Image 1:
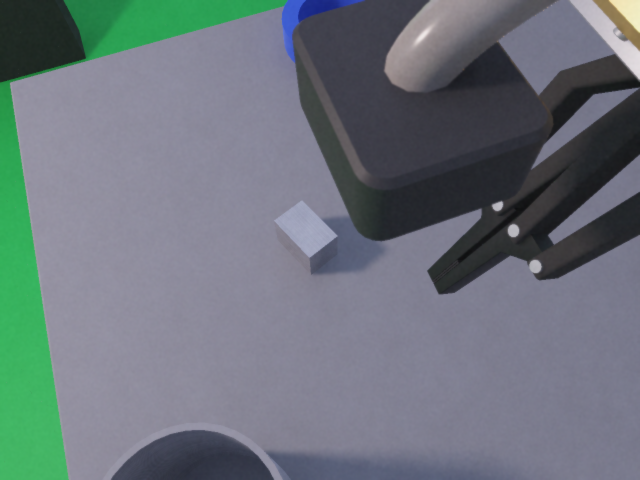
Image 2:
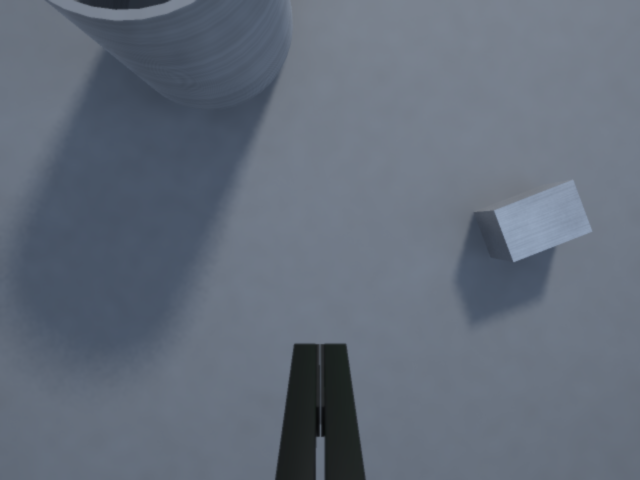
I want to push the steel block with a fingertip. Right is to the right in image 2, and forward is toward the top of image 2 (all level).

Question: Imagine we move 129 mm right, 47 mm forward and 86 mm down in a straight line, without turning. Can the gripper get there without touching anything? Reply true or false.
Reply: true
